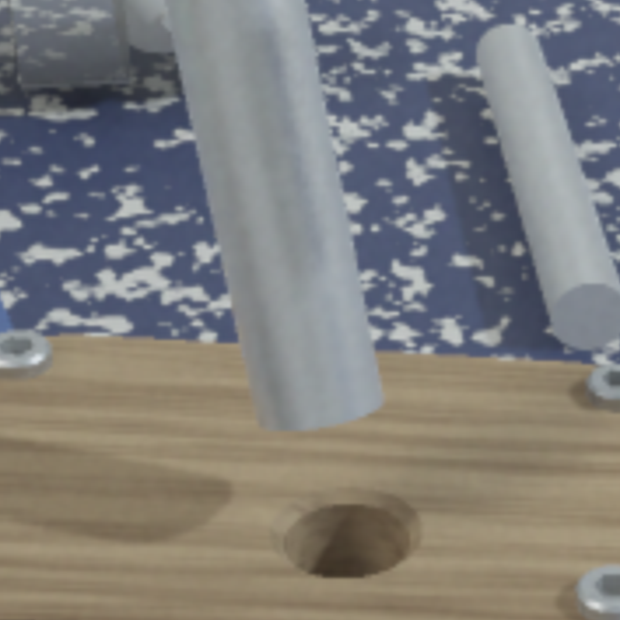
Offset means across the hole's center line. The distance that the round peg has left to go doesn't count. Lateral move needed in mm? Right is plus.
2 mm
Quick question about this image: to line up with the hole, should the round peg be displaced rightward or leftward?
It should be displaced rightward.
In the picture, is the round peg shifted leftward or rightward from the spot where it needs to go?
It's shifted leftward.
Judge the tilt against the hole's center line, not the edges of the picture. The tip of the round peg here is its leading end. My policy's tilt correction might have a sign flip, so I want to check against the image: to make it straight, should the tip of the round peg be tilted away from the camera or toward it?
The tip should be tilted away from the camera.
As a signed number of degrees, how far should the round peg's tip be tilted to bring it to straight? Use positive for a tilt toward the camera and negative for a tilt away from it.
-20°
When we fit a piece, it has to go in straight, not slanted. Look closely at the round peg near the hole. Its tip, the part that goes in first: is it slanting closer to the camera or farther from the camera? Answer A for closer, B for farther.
A
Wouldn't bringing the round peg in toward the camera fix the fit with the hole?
Yes
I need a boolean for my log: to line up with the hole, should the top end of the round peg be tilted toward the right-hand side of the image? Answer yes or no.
yes
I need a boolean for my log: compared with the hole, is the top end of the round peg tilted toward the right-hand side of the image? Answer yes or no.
no
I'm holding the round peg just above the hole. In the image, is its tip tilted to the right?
Yes
